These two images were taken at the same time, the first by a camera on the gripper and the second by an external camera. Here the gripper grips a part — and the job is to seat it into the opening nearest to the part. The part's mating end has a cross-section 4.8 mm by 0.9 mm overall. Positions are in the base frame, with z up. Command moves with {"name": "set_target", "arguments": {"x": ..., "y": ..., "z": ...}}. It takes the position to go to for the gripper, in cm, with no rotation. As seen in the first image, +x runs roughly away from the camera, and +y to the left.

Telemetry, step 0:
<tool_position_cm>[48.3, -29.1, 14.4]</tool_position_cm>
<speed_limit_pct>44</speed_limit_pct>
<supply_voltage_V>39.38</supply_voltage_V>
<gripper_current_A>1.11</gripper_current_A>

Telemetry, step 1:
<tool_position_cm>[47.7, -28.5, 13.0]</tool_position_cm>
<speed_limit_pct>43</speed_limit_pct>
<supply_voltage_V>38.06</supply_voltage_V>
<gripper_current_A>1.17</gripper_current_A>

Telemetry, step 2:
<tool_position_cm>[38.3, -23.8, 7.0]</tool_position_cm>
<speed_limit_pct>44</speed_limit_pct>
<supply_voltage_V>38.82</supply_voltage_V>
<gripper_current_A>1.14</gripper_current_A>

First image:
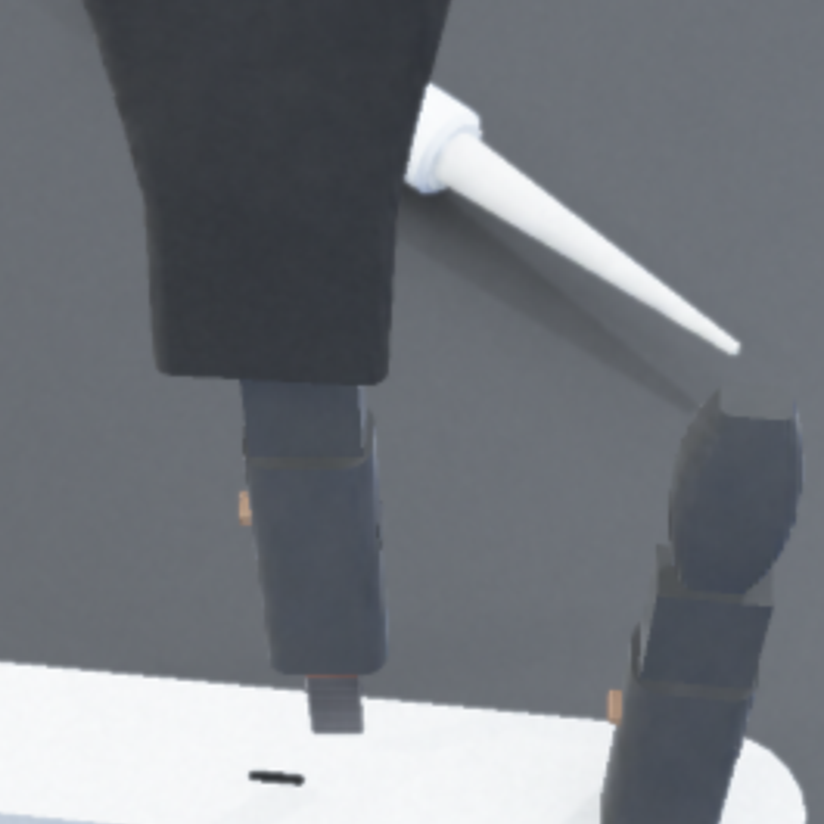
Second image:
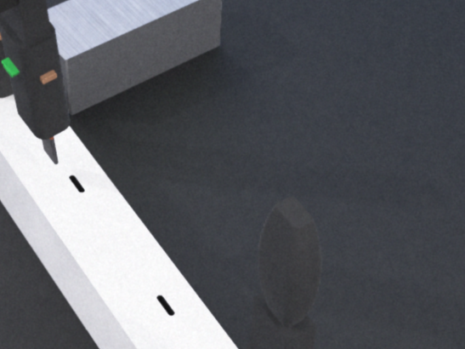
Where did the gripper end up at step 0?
[48.3, -29.1, 14.4]

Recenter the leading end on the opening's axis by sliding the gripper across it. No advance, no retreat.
{"name": "set_target", "arguments": {"x": 38.0, "y": -23.3, "z": 7.0}}
